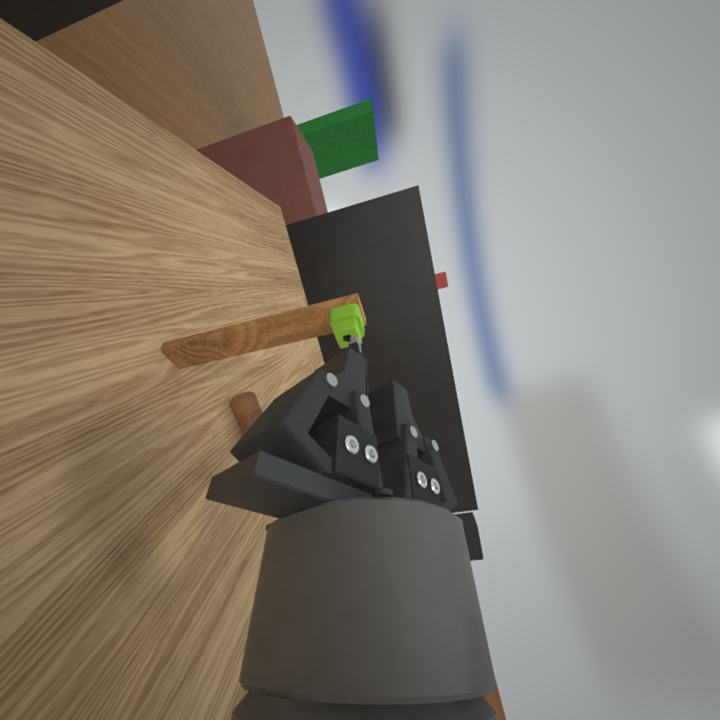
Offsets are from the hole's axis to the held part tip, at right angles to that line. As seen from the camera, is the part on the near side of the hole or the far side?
near

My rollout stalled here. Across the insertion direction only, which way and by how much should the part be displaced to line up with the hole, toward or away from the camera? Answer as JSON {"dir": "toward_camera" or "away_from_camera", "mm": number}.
{"dir": "away_from_camera", "mm": 8}

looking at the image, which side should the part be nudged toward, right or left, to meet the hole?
left
